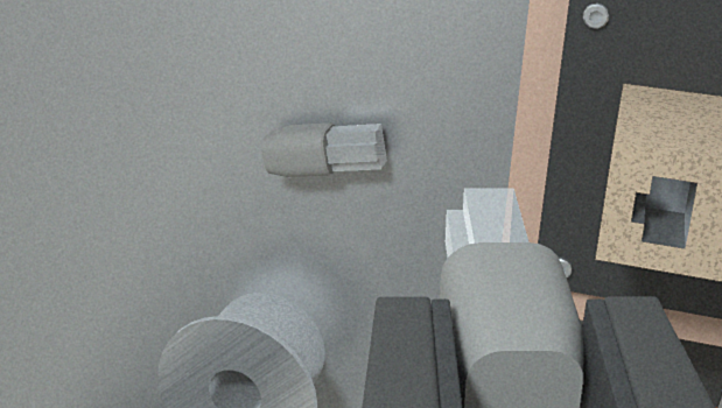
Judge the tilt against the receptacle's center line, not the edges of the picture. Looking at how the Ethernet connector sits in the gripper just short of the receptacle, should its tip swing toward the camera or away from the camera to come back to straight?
Its tip should swing 4° away from the camera.
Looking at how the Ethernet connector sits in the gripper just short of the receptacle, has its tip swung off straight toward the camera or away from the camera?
Its tip has swung 4° toward the camera.
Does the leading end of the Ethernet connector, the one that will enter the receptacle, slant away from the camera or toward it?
toward
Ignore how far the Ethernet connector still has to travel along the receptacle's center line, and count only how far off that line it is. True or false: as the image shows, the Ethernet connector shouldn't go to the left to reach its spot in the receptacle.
True
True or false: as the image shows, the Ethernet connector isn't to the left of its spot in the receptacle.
False
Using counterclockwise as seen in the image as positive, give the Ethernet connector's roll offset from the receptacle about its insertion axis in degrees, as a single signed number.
2
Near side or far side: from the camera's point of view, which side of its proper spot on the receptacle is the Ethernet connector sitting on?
Near side
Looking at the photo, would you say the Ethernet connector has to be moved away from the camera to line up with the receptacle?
Yes
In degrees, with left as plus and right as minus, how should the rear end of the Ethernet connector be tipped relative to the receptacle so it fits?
+17°
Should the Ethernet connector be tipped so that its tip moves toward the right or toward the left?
Its tip should move toward the right.
